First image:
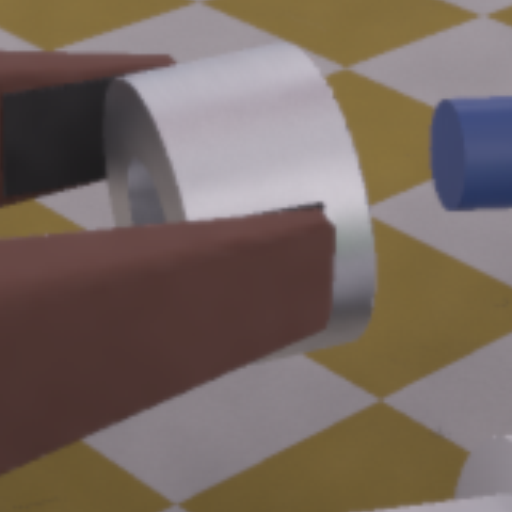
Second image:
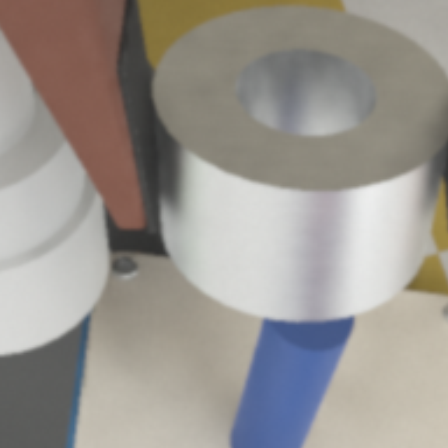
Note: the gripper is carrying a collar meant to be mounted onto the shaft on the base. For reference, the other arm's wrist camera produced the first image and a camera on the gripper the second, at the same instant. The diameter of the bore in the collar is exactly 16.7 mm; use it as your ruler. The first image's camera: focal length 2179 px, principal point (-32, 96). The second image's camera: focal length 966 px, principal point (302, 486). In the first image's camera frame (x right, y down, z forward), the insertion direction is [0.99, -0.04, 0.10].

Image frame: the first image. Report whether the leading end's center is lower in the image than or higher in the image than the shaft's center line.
lower
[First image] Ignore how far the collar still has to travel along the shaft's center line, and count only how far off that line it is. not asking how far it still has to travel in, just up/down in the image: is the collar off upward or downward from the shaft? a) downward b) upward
a
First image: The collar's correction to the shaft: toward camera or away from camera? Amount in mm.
Away from camera, 4.9 mm.
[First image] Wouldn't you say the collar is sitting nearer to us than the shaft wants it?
Yes
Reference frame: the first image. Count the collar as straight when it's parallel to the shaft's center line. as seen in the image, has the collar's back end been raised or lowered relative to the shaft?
it's been lowered.
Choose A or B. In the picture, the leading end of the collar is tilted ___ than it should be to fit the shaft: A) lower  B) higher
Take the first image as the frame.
B
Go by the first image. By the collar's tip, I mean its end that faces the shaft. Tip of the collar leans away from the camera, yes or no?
Yes
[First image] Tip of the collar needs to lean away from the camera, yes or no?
No
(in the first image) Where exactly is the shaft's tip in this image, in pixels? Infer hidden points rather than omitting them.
(447, 155)
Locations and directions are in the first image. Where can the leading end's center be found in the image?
(315, 191)
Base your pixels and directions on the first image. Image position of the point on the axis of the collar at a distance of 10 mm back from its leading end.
(234, 209)
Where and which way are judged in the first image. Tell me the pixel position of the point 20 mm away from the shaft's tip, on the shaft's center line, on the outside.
(284, 162)
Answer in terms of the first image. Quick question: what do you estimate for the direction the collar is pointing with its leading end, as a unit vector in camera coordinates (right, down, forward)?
[0.96, -0.21, 0.16]
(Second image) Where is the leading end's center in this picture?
(295, 225)
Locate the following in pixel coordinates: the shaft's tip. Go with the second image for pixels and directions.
(311, 313)
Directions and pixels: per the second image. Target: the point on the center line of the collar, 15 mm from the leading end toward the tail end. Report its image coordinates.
(303, 129)
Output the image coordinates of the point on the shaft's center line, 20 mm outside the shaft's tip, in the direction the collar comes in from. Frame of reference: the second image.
(343, 224)
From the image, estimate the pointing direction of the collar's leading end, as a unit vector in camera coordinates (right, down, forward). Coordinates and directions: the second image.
[-0.07, 0.56, 0.83]
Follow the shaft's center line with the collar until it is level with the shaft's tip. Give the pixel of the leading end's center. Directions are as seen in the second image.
(272, 304)
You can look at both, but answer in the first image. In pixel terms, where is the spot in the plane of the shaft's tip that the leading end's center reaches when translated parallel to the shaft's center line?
(461, 184)
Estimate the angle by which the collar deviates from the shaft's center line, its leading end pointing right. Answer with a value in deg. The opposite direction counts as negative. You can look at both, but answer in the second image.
9
